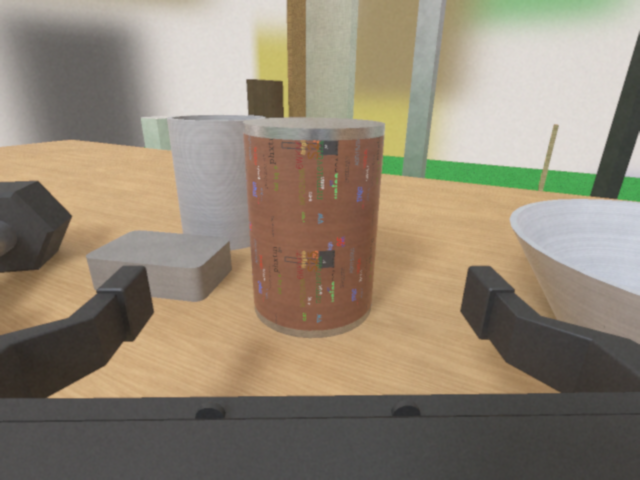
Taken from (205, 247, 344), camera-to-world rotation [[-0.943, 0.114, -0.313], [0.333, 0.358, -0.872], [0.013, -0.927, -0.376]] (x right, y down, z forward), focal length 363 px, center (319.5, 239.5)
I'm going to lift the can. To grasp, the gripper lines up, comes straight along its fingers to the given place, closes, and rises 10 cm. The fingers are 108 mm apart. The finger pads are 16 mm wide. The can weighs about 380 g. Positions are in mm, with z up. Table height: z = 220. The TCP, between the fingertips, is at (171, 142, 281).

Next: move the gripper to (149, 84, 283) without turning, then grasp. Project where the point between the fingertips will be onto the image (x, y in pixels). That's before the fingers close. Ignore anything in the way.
(315, 224)

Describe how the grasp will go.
It slips out as the fingers close.

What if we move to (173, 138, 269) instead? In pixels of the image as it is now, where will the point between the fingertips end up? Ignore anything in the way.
(300, 314)

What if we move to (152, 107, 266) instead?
(324, 275)

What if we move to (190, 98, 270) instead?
(236, 271)

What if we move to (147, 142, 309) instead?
(376, 206)

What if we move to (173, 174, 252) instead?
(333, 429)

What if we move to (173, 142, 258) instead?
(302, 345)
